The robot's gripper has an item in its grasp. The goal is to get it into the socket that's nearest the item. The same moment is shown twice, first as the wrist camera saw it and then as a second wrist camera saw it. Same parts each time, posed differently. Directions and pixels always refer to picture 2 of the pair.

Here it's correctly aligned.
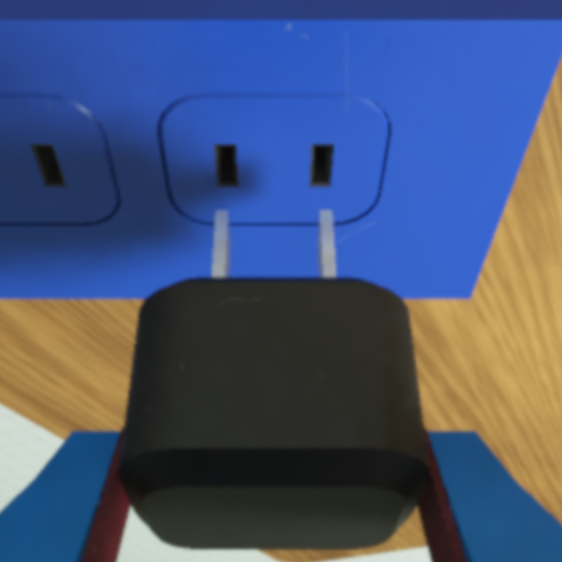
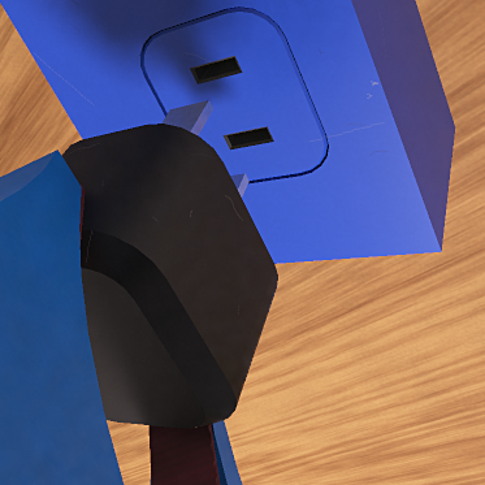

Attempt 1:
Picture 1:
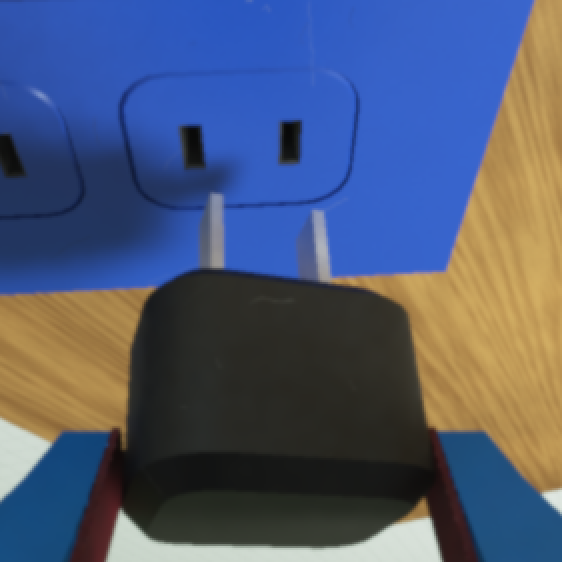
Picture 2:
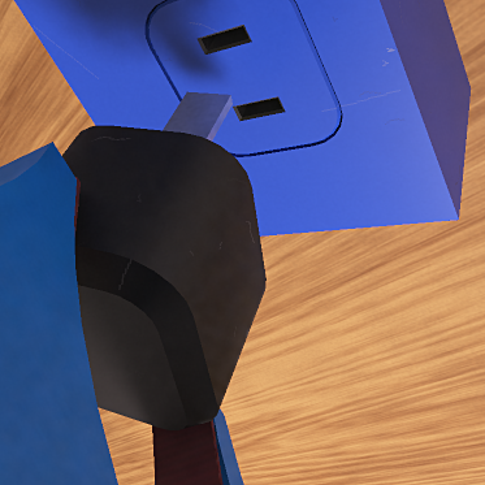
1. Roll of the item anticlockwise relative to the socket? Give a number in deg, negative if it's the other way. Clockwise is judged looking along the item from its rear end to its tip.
-17

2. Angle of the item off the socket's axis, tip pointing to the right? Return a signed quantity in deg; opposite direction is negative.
2

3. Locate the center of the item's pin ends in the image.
[217, 133]
